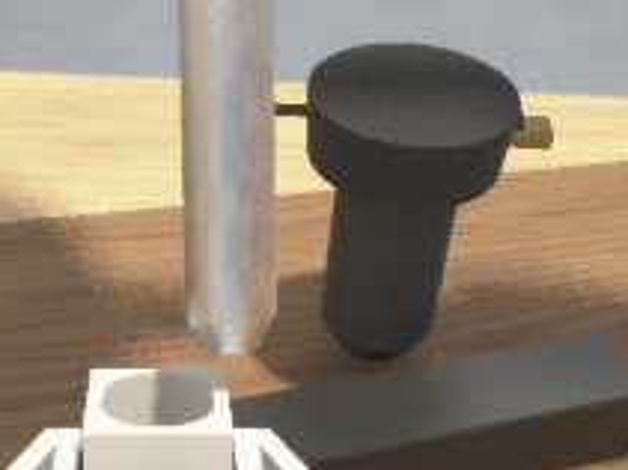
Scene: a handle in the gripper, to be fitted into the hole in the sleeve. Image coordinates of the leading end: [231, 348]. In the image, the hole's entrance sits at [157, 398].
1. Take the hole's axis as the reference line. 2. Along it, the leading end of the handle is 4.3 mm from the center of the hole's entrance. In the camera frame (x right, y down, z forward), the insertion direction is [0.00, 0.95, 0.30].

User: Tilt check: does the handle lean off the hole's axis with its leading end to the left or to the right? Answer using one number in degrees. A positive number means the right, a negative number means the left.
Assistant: 2
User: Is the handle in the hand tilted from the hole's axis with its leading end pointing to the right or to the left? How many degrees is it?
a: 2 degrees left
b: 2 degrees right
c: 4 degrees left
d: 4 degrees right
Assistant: b
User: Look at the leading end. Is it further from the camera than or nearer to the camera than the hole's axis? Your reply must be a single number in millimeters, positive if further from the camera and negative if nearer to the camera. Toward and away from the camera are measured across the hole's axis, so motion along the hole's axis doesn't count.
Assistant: 5
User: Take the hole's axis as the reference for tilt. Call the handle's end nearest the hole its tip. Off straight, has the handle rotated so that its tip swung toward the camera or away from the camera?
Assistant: Toward the camera
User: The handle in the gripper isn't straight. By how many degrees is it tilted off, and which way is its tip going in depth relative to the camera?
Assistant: 9°, tip toward the camera
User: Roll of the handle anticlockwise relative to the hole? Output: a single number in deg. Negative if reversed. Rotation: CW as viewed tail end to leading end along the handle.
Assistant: -24
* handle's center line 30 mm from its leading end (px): [227, 86]
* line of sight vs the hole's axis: 68 degrees
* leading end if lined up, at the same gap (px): [157, 363]
